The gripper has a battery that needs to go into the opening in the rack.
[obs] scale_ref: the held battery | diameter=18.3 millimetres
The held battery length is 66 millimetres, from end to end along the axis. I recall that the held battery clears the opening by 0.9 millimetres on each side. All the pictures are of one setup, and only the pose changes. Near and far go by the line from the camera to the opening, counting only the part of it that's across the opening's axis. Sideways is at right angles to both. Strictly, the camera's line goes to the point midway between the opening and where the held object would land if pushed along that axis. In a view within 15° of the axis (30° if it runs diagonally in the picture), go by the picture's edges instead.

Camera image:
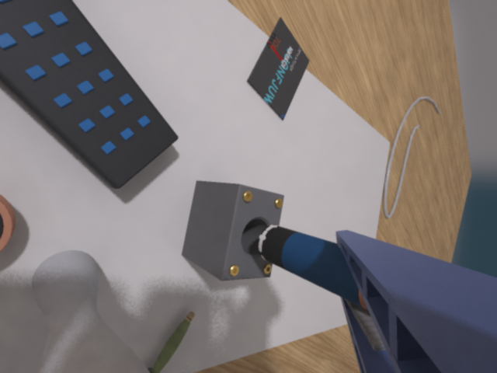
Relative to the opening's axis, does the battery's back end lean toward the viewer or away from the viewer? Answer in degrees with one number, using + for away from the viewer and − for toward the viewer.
-1
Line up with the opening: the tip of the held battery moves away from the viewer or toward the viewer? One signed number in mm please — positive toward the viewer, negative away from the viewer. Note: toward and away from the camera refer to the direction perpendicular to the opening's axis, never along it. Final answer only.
+0.1
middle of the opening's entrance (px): (257, 237)

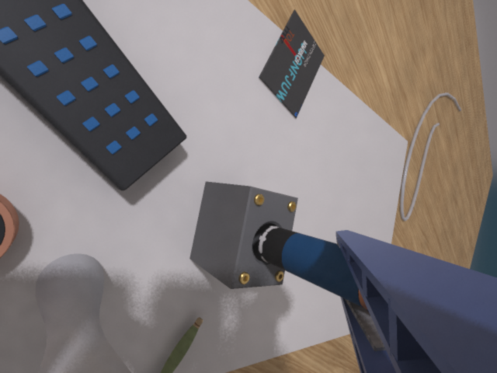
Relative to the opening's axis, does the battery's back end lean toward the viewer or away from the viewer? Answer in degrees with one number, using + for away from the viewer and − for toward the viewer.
0
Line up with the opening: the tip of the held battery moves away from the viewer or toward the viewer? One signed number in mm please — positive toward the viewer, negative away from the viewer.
+0.8
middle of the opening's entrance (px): (269, 242)

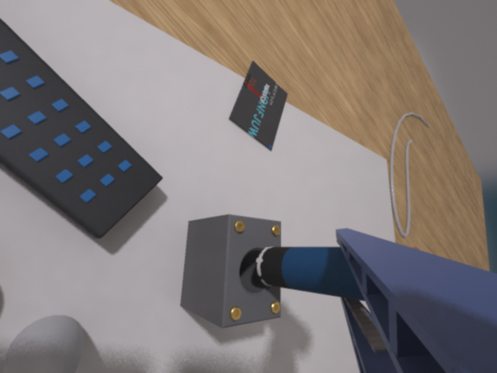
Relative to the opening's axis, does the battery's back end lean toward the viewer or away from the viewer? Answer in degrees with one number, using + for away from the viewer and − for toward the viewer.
+3
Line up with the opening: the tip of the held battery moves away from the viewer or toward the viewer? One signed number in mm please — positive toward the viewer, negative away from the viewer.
+5.5
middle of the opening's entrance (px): (257, 271)

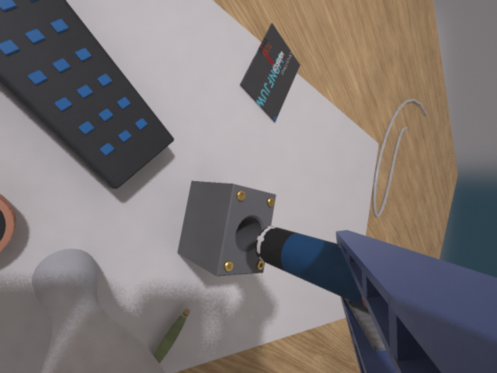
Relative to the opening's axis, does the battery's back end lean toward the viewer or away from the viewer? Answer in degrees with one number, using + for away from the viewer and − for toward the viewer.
-1
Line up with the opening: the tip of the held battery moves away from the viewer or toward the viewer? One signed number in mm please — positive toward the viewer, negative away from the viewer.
-2.9
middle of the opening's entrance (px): (250, 234)

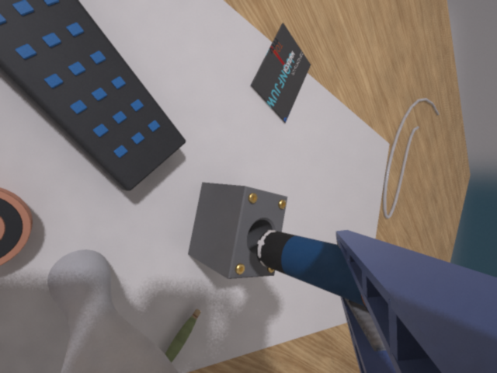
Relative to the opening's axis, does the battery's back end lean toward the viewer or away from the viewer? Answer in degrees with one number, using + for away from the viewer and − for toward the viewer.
-1
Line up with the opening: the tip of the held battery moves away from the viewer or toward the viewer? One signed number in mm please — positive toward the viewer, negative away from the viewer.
-5.3
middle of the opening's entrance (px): (262, 237)

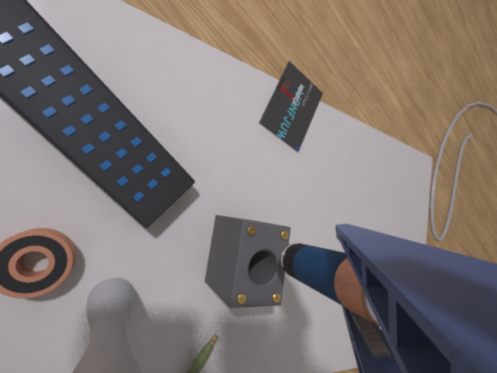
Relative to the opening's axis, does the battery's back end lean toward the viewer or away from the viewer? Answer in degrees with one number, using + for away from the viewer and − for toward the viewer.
-16
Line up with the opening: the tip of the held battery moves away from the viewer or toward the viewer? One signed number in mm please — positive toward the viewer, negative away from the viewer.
+4.6
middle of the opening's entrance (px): (264, 267)
